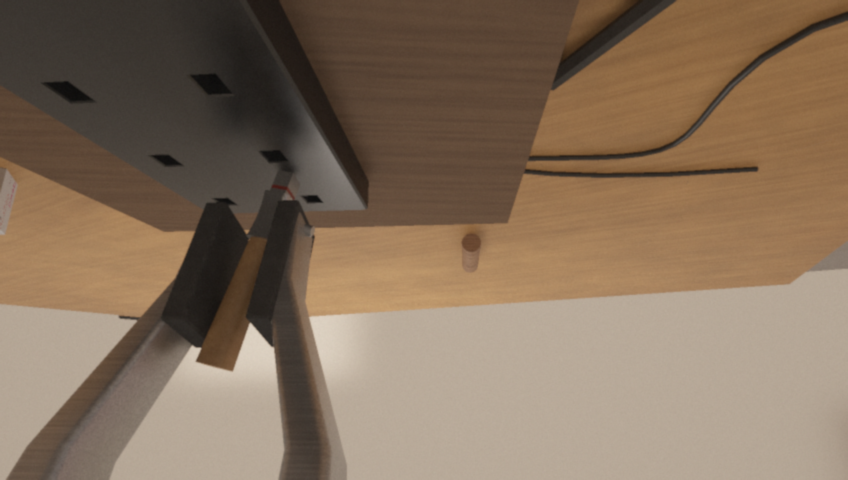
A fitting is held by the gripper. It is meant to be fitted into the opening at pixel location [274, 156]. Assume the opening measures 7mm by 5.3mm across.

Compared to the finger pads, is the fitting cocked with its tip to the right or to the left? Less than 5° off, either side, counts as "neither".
Right
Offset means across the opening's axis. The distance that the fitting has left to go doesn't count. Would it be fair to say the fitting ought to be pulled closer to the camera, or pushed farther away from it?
pulled
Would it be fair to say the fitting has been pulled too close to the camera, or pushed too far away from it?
pushed
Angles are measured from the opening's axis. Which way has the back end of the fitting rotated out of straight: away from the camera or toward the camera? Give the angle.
Toward the camera, 3°
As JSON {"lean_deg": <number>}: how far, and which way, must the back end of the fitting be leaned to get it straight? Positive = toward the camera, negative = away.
{"lean_deg": -3}
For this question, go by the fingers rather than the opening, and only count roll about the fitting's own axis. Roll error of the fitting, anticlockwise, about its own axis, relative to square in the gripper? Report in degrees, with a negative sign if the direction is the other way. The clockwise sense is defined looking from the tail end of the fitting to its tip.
-1
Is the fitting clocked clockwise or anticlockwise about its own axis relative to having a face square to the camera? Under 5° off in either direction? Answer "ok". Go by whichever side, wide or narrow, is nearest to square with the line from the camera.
Anticlockwise
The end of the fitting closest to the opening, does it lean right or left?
It leans right.
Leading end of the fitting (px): (289, 177)
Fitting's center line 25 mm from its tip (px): (258, 255)
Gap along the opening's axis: 1.1 mm
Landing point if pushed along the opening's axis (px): (289, 173)
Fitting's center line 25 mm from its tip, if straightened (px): (282, 260)
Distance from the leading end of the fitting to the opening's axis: 11.1 mm
